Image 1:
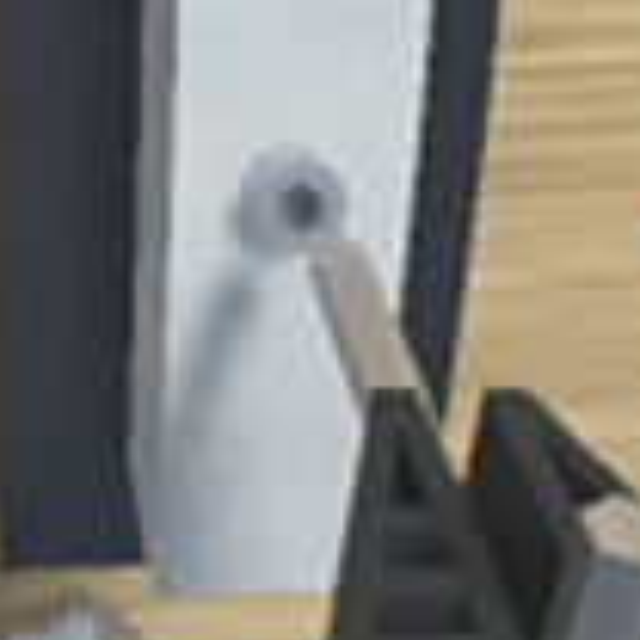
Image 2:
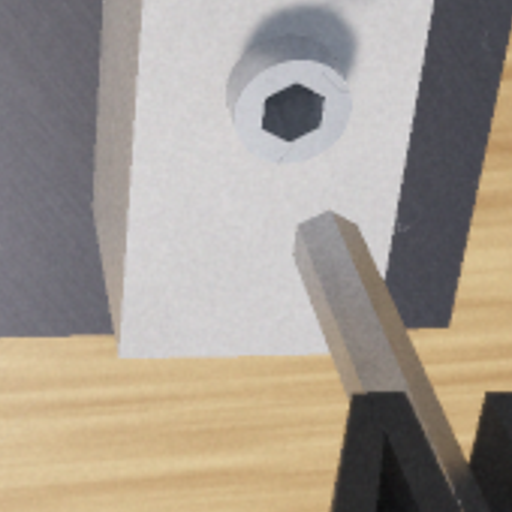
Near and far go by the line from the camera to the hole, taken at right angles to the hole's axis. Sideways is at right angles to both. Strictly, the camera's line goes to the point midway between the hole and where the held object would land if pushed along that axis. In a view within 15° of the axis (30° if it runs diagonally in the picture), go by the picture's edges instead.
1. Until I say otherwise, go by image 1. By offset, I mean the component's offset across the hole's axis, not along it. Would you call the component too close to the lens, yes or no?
Yes
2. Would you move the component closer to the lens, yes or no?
No
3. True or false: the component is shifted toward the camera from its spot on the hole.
True
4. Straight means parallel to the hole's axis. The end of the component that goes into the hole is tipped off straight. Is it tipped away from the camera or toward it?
toward
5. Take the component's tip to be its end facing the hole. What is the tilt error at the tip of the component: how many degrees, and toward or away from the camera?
4° toward the camera
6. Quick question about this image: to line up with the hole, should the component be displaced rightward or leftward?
It should be displaced leftward.
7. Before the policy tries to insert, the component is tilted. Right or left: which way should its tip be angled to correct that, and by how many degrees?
Left, 2 degrees
